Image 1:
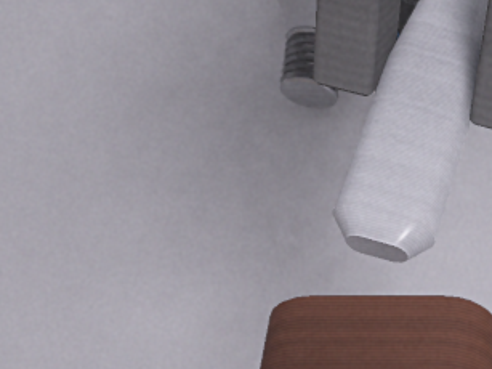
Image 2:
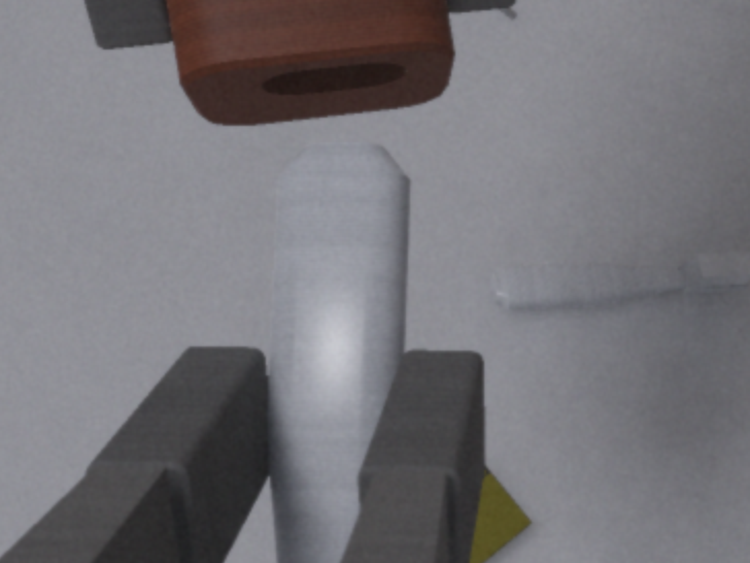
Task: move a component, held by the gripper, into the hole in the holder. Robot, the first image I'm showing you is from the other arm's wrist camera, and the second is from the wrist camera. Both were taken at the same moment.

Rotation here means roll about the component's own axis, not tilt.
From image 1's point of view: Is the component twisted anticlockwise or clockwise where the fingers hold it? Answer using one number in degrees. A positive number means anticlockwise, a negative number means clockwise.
-3
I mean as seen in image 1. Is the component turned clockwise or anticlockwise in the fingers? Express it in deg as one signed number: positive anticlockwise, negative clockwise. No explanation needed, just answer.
-3
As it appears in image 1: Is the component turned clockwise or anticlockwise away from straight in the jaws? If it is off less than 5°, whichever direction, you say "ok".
ok
